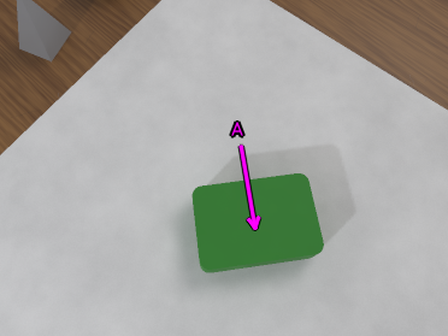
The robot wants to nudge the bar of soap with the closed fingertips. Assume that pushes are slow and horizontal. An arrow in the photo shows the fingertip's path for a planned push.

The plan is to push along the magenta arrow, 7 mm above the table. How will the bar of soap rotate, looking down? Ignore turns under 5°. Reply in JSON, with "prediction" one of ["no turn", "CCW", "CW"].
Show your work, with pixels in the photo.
The push goes from [241, 146] to [255, 228].
In the photo, it goes mostly down.
The center of mass is at [254, 222].
The push's line passes through the center of mass.
Pushing down, through the center of mass, slides it with almost no turn.
Answer: {"prediction": "no turn"}
